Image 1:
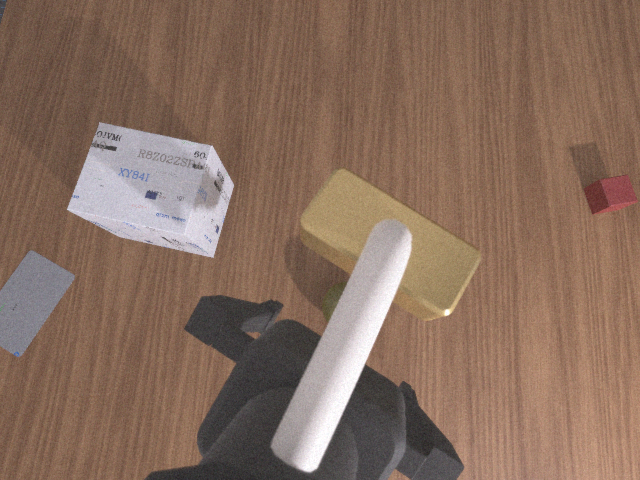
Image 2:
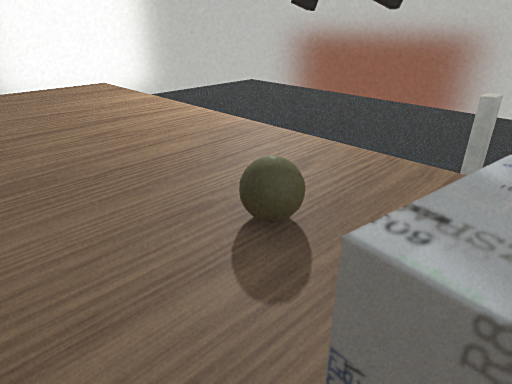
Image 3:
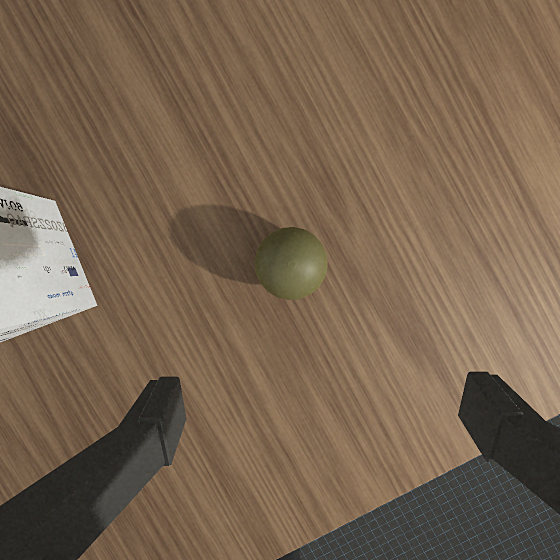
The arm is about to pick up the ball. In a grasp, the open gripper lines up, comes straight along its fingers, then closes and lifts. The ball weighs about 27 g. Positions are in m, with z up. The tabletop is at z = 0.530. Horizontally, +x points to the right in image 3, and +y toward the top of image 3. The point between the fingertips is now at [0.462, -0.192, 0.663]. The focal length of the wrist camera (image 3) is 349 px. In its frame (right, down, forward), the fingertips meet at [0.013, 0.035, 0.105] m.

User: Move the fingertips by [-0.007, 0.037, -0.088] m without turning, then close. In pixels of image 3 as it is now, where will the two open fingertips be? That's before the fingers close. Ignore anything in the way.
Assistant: [216, 269] and [369, 266]

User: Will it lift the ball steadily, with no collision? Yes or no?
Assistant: No

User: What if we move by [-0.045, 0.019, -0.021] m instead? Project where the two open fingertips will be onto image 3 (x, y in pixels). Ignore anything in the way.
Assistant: [75, 323] and [306, 319]

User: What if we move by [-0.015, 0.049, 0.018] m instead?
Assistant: [99, 232] and [442, 223]

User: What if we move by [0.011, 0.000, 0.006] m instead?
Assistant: [216, 406] and [512, 402]

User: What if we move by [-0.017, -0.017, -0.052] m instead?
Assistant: [180, 388] and [365, 385]

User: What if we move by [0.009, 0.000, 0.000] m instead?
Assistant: [213, 397] and [493, 393]

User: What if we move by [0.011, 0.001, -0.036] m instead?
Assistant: [235, 360] and [443, 356]
